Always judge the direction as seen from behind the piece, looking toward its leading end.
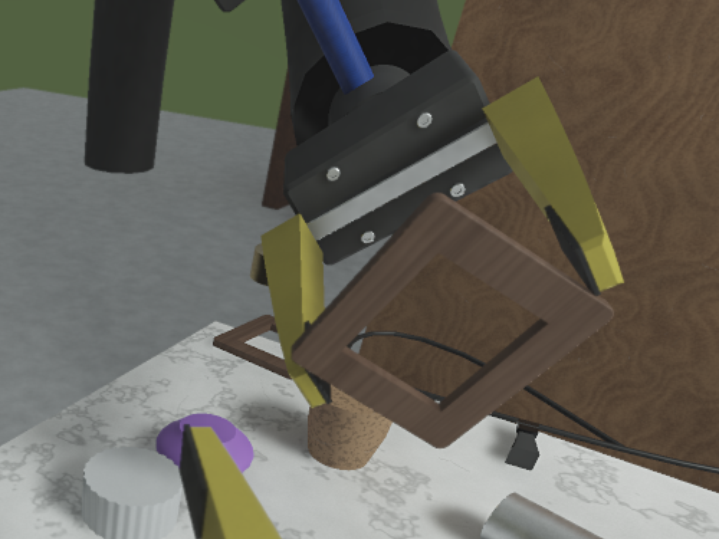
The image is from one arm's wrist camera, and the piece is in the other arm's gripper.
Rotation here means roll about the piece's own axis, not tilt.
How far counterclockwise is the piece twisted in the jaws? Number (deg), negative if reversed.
-25
